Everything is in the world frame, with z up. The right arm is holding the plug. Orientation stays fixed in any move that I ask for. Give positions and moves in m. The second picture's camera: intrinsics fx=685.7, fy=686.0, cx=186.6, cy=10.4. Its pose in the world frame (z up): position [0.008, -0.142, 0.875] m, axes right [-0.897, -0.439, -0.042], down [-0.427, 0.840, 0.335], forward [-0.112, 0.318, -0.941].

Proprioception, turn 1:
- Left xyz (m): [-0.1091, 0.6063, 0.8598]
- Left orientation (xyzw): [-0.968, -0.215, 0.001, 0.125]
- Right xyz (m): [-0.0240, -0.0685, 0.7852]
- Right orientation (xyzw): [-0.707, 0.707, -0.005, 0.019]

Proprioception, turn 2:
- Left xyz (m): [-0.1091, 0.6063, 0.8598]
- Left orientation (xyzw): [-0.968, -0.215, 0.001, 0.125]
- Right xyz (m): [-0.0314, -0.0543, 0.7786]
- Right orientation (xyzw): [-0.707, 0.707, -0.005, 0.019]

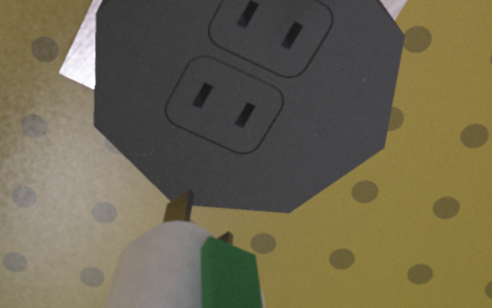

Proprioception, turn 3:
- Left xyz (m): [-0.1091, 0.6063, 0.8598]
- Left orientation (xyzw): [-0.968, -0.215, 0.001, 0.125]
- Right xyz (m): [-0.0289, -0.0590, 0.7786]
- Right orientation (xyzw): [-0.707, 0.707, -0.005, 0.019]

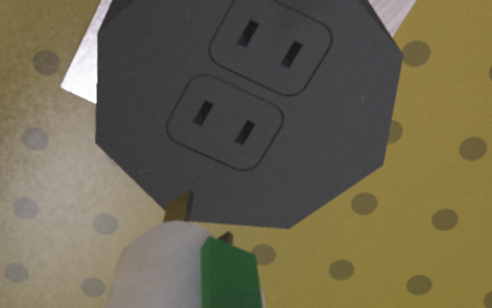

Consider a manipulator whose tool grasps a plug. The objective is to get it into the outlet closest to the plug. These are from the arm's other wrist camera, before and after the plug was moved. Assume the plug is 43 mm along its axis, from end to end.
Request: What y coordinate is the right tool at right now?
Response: -0.0590

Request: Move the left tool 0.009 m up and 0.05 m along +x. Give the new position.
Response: [-0.0591, 0.6063, 0.8688]

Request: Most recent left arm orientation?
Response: [-0.968, -0.215, 0.001, 0.125]
